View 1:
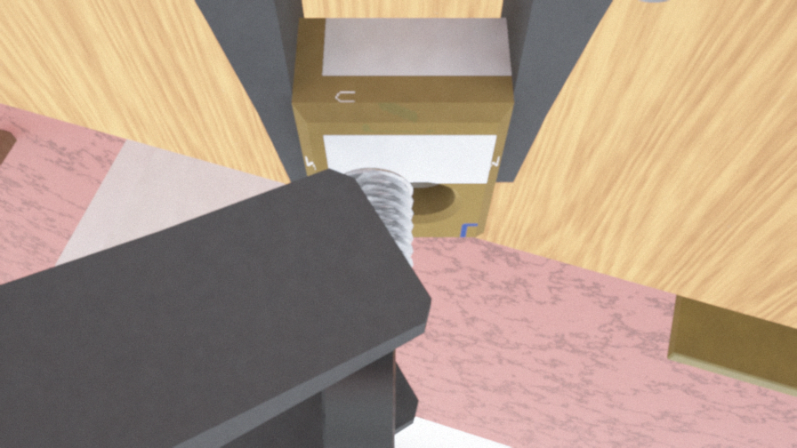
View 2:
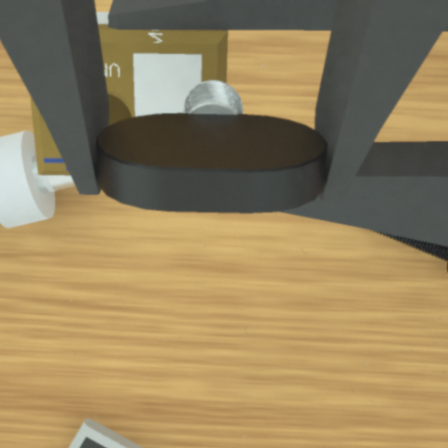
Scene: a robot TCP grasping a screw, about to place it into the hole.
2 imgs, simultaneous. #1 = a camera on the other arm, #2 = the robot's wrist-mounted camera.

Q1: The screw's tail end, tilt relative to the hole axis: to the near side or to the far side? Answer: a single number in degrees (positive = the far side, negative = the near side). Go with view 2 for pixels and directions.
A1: 0
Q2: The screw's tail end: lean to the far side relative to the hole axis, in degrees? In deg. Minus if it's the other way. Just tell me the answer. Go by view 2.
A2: 0
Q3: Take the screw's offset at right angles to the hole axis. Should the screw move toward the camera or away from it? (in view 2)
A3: away
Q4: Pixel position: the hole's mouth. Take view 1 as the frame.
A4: (419, 203)
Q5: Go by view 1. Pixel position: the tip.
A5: (372, 187)
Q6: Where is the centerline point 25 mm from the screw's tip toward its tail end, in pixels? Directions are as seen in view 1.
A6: (365, 394)
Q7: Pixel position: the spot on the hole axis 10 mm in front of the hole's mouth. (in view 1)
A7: (420, 263)
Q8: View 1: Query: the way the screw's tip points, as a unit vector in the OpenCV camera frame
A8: [0.01, -0.89, 0.46]
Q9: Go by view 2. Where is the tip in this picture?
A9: (213, 108)
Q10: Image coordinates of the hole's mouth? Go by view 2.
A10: (102, 123)
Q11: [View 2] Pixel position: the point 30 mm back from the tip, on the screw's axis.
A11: (210, 179)
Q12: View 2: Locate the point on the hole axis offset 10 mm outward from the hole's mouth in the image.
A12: (93, 143)
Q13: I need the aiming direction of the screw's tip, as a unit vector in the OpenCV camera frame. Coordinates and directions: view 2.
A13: [0.02, -0.46, 0.89]
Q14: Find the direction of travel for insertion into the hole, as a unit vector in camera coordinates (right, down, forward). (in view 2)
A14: [0.02, -0.47, 0.88]
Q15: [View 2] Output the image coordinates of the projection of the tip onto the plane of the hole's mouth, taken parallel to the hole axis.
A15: (213, 91)
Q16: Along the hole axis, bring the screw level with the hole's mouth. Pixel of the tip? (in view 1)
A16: (373, 125)
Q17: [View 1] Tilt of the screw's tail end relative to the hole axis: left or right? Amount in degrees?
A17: left, 1°
